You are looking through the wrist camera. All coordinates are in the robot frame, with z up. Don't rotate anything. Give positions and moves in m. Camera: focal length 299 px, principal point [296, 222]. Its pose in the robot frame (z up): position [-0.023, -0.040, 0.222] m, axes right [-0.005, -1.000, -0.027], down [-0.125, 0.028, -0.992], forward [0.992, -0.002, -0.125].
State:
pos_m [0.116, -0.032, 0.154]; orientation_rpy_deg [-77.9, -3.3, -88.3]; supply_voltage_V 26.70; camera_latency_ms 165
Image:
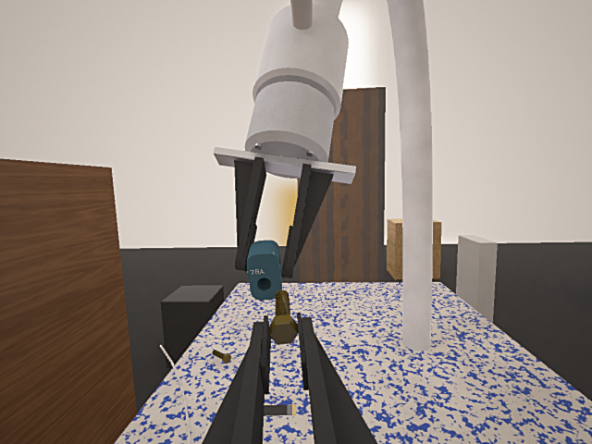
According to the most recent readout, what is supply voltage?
26.70 V
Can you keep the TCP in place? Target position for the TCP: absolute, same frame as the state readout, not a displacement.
[0.116, -0.032, 0.154]
